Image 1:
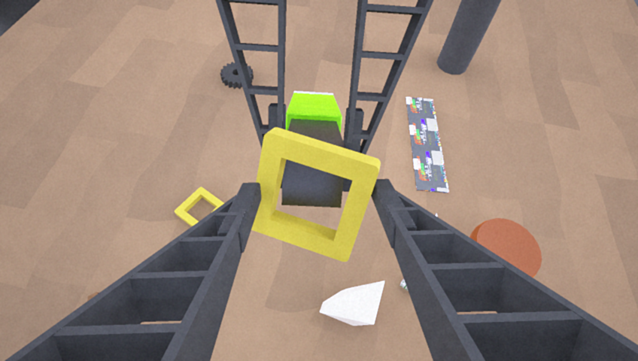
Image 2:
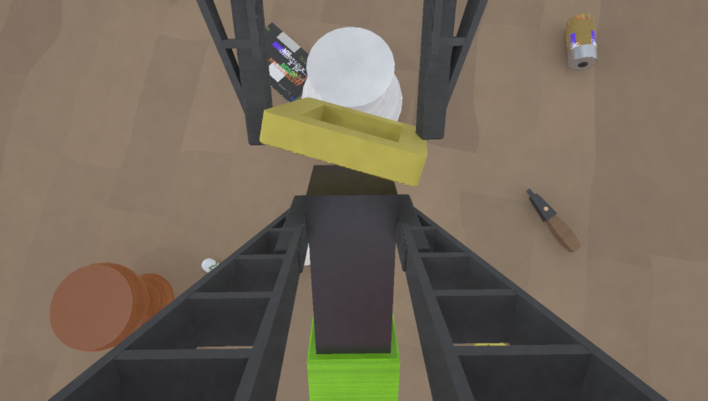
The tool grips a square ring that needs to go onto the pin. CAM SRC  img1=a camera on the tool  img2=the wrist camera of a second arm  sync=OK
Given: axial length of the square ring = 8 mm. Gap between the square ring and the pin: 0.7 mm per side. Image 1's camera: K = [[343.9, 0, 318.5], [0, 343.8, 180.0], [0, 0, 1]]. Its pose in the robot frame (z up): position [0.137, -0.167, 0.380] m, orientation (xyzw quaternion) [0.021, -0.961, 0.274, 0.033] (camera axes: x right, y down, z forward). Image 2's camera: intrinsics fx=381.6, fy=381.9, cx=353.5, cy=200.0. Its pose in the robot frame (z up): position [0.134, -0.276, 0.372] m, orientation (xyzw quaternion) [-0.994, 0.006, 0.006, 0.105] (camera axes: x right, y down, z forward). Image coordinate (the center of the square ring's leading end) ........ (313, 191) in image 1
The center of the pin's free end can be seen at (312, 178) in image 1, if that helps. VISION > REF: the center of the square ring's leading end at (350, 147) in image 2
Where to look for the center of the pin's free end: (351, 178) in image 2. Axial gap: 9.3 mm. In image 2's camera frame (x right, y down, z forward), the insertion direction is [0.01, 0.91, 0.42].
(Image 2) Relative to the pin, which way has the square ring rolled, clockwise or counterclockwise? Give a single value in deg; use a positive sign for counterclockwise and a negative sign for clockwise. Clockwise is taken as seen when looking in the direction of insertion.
-11
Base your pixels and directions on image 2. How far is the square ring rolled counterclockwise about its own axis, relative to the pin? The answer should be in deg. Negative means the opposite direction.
-11
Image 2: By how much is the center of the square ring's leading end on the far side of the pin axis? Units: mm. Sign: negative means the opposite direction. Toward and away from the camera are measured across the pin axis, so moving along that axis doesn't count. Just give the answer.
2.0
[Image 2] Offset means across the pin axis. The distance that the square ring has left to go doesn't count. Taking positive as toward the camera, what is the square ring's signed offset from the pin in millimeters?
-2.0 mm
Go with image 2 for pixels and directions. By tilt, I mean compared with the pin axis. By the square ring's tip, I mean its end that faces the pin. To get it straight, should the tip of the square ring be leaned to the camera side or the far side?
Lean it 3° to the far side.
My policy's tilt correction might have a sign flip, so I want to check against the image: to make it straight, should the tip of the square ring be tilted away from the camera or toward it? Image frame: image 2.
The tip should be tilted away from the camera.
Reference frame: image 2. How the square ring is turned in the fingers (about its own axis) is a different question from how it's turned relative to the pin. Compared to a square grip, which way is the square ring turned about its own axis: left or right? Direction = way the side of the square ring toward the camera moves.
left
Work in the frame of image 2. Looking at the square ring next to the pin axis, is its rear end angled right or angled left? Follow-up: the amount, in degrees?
14 degrees right
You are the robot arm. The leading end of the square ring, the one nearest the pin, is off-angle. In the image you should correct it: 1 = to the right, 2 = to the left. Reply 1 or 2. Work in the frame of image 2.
1
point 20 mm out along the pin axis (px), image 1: (313, 198)
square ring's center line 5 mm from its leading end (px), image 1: (310, 197)
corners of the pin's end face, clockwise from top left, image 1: (282, 147), (346, 150), (341, 207), (281, 205)
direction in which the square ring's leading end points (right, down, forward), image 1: [0.23, -0.38, 0.90]
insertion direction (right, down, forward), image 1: [-0.02, -0.36, 0.93]
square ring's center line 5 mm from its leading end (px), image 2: (354, 131)
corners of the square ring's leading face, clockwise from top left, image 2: (256, 142), (303, 119), (418, 151), (417, 188)
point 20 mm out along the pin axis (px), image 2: (351, 114)
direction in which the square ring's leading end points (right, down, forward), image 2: [-0.24, 0.90, 0.36]
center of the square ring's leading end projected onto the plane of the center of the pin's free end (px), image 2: (350, 176)
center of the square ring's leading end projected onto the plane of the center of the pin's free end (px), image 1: (313, 183)
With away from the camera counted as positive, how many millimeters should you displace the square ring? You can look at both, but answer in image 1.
-2.0 mm
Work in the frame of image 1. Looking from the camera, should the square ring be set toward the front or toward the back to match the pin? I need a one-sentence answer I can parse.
It should be set toward the front.
